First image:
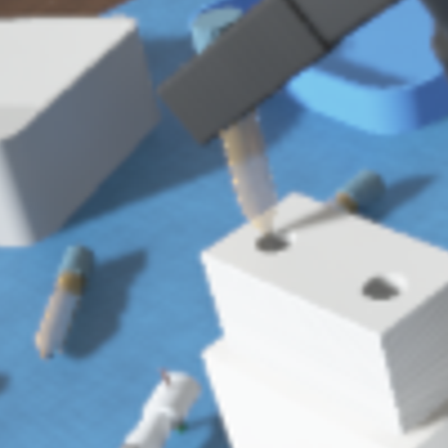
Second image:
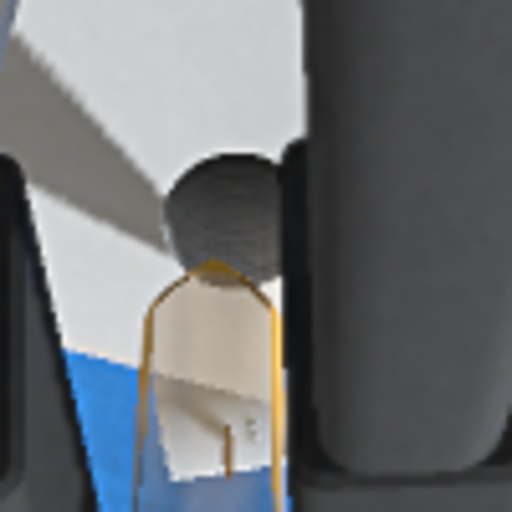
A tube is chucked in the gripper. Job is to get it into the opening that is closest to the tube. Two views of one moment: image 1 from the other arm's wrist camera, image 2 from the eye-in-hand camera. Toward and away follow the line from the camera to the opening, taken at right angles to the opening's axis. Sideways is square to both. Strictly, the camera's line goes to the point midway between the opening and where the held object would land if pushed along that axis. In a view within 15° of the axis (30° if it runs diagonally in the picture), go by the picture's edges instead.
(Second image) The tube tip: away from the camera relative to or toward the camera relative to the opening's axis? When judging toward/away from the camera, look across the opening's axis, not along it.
away
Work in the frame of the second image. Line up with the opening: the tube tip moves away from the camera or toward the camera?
toward
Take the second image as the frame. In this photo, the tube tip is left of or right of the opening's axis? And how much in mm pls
left, 1.4 mm
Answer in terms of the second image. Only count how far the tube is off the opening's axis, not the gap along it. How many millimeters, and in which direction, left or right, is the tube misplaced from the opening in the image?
1.4 mm, left
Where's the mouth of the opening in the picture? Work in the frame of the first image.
[275, 241]
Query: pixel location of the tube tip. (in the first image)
[266, 232]
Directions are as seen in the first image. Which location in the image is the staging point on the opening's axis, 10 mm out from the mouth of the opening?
[265, 202]
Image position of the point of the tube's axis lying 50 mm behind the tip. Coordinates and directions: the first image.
[217, 24]
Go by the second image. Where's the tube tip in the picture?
[213, 274]
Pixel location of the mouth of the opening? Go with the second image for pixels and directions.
[236, 222]
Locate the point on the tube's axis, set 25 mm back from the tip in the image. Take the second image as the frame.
[207, 494]
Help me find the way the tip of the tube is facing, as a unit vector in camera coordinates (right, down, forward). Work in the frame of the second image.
[0.04, -0.65, 0.76]
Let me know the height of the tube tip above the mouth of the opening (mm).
0.8 mm
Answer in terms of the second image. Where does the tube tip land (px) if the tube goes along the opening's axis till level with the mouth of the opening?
[213, 268]
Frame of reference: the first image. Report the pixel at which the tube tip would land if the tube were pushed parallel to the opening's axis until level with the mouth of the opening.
[267, 235]
